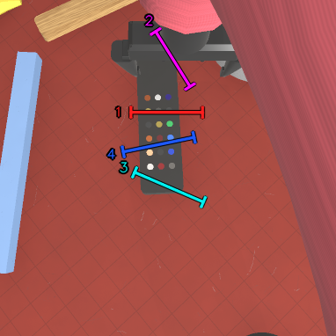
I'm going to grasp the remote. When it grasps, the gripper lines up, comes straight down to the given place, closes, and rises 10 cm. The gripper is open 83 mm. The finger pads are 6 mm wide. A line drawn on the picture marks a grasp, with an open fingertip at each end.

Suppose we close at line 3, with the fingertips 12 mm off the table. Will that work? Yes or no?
No
